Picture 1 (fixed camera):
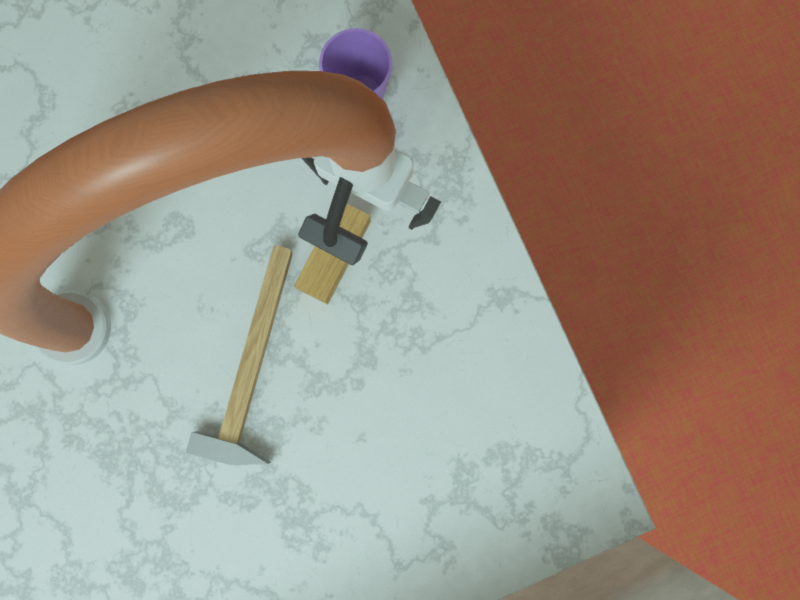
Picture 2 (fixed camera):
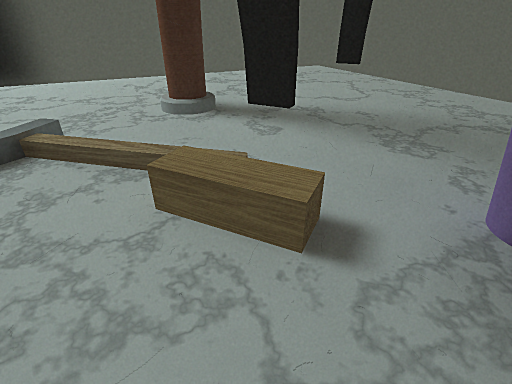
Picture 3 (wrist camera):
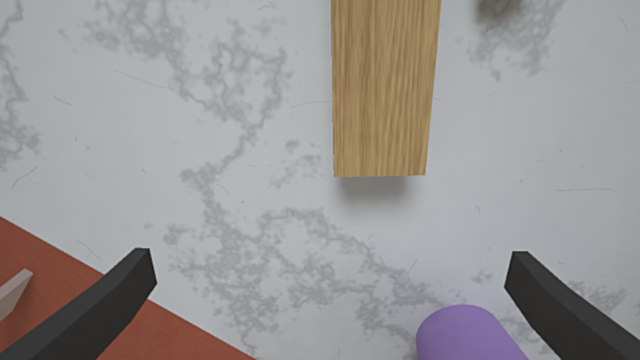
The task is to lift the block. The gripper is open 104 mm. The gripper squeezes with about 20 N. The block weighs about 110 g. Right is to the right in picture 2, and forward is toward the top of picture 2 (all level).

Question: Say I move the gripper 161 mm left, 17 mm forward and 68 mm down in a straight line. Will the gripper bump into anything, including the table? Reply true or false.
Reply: false
